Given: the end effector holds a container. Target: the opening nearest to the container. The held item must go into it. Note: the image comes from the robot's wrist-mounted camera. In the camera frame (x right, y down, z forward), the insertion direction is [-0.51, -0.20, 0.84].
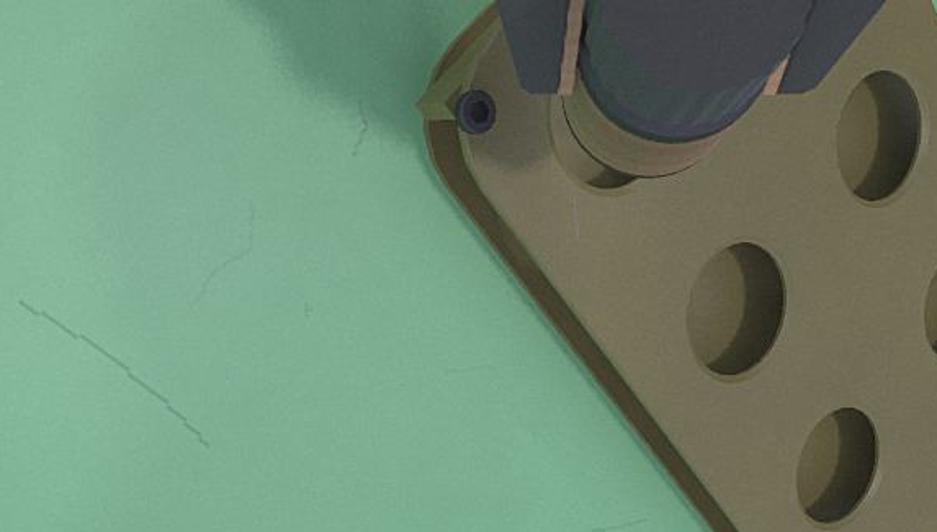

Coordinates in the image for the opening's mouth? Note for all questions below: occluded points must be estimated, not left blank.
(615, 111)
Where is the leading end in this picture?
(644, 98)
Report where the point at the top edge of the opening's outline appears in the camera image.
(615, 31)
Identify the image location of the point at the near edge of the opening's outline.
(553, 114)
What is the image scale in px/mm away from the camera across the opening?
5.2
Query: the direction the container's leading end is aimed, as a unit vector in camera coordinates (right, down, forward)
[0.00, 0.03, 1.00]
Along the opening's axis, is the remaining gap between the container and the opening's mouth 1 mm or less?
No
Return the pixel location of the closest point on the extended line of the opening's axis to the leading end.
(707, 109)
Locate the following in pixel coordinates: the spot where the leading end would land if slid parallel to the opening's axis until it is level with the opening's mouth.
(555, 102)
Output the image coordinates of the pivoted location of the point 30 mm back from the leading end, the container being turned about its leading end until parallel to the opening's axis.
(824, 89)
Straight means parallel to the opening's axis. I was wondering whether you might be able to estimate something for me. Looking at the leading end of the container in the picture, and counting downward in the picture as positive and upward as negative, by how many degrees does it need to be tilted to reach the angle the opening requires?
-16°
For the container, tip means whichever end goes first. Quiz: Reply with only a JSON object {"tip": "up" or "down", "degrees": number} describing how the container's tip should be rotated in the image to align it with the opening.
{"tip": "up", "degrees": 16}
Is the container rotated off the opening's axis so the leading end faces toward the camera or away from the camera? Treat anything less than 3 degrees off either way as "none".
Away
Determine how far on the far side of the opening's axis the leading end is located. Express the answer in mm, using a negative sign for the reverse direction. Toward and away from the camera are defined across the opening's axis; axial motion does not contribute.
-11.1
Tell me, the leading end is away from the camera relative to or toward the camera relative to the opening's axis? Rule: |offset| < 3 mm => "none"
Toward
